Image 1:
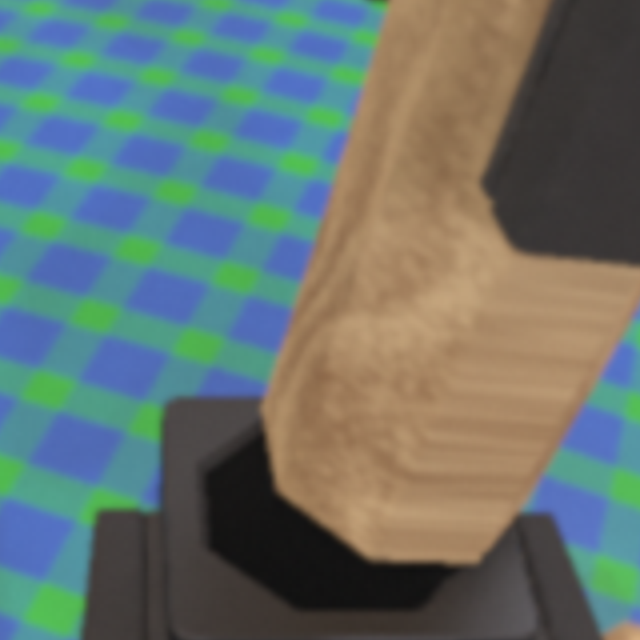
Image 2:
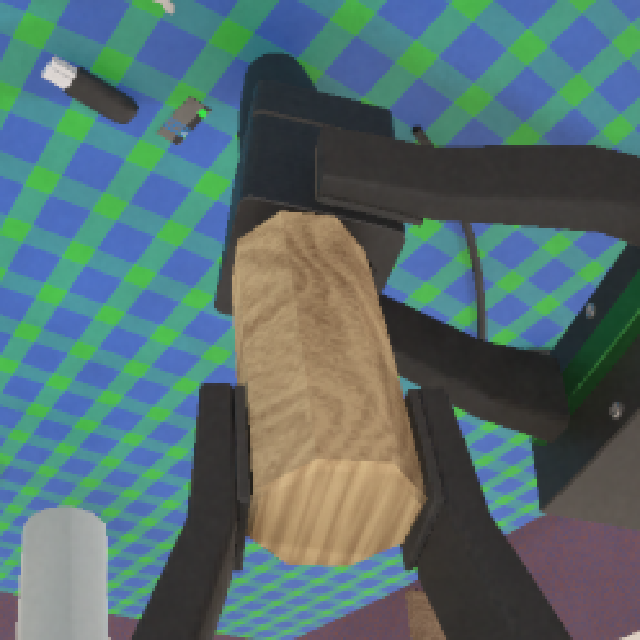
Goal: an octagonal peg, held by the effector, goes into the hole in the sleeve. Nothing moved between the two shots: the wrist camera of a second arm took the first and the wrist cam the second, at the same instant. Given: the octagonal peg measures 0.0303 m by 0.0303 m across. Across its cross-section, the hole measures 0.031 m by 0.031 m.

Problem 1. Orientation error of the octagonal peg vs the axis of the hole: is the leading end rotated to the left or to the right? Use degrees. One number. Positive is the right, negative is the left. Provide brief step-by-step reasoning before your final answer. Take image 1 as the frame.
Leading end at (392, 462)
30 mm back along its center line: (481, 263)
If it were straight, that would be at (435, 239)
The difference has a component of 48.5 px to the right
At about 9.97 px/mm, that's 48.5 / 9.97 = 4.9 mm
Its tail end leans asin(4.9 / 30) = 9° that way, so its leading end points to the left
Answer: -9

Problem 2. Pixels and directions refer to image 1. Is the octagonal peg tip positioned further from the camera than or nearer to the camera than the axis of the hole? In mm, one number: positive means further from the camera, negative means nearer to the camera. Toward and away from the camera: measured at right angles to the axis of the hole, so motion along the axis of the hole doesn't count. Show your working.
Image 1: leading end at (392, 462), hole at (340, 504)
Image 2: leading end at (297, 264), hole at (305, 275)
Let g be the gap along the axis, d the offset away from image 1's camera, and s the offset to the right in image 1
s ≈ 5.1 mm
In image 1 it looks 6.0 mm out along the axis: 0.74 g + 0.68 d - 0.02 s = 6.0
In image 2 it looks -2.4 mm out along the axis: 0.68 g - 0.34 d - 0.65 s = -2.4
Solving: g = 3.8 mm, d = 4.9 mm
Answer: 4.9

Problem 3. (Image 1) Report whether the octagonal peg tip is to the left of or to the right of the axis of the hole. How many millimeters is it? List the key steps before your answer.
Leading end at (392, 462), hole at (340, 504)
Gap along the axis ≈ 3.7 mm
Pushed straight in, it lands at (387, 485)
Its miss has a component of 43.1 px to the right
Scale that way ≈ 8.53 px/mm
Offset = 43.1 / 8.53 = 5.1 mm
Answer: 5.1 mm right

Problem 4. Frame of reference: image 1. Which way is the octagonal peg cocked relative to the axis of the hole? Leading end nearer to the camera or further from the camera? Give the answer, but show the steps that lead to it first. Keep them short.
If it were straight, the octagonal peg would be seen about 50° from end-on
It's seen about 47° from end-on
Its tail end leans 50 - 47 = 3° nearer to the camera, so its leading end points further from the camera
Answer: further
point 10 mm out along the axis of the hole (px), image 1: (351, 438)
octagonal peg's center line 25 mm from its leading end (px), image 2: (308, 333)
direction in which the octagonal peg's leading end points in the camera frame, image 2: [0.02, -0.76, 0.65]
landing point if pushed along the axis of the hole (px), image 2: (298, 254)

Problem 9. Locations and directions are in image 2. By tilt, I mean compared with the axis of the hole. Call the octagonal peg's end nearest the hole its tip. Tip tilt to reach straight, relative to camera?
6° toward the camera.

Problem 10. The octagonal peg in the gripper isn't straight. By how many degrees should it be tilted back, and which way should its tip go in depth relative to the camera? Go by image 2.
6°, tip toward the camera
